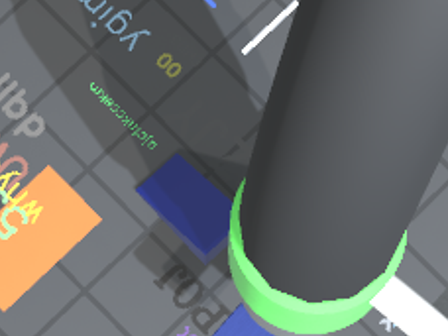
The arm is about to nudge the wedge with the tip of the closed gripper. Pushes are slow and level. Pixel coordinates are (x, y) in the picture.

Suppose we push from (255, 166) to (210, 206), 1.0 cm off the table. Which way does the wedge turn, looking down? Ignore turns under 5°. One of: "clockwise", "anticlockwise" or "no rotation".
no rotation
